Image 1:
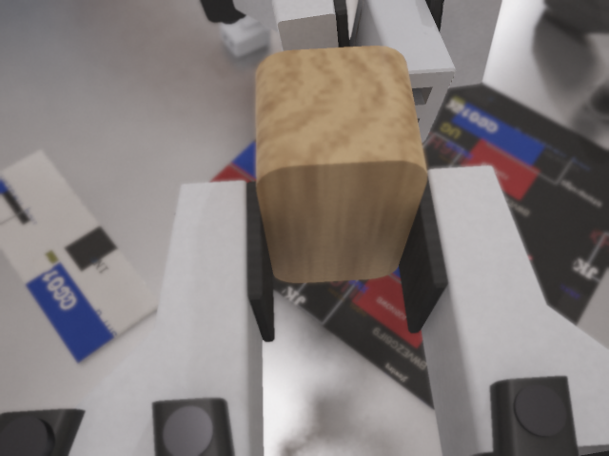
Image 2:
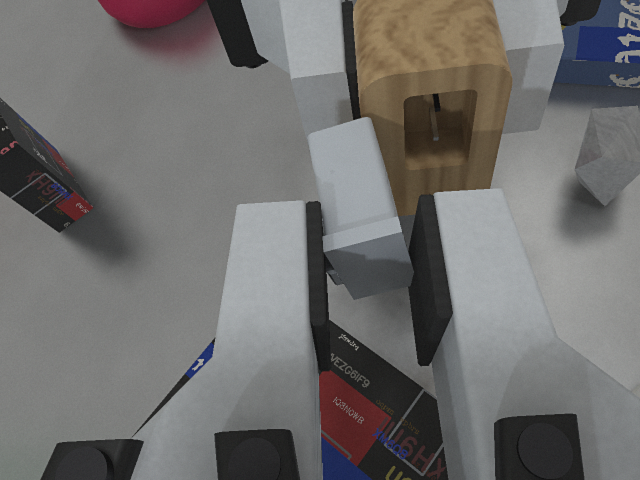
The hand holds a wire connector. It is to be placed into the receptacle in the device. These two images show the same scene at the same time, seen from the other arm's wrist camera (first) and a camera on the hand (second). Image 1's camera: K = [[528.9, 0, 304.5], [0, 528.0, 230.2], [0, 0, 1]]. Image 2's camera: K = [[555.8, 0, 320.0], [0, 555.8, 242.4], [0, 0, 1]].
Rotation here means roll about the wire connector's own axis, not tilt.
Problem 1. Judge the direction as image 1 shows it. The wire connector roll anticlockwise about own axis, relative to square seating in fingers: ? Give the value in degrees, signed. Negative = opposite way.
-12.4
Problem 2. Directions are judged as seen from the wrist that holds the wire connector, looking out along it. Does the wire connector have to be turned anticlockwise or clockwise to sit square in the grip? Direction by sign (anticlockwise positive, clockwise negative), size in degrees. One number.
-12.4
